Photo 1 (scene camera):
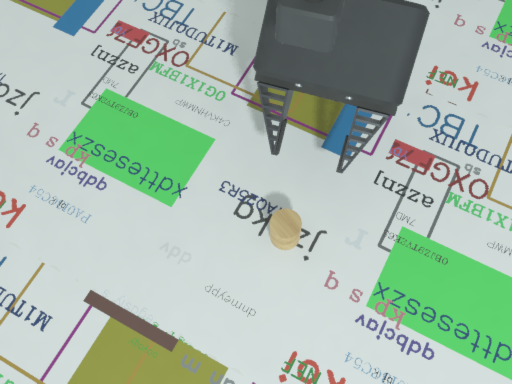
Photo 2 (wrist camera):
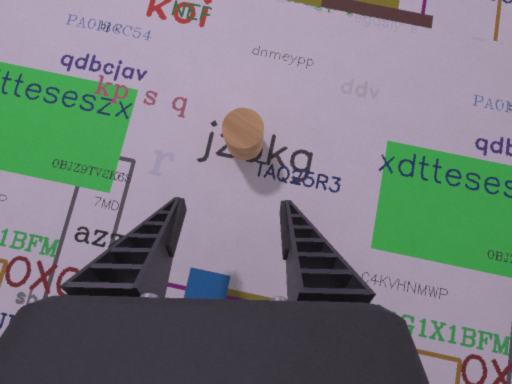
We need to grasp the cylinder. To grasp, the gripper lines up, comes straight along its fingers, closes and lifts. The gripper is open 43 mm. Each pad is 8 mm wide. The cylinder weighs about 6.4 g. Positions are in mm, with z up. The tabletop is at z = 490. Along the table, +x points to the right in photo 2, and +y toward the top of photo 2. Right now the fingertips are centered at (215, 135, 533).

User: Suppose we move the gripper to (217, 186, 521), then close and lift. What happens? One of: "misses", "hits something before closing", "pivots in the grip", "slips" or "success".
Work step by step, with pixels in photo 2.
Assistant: Open fingertips: (197, 107) and (280, 110)
Their height above the table: 31 mm
Way in: clear.
Between the pads: nothing. They close 3 mm to the side of it.
Answer: misses
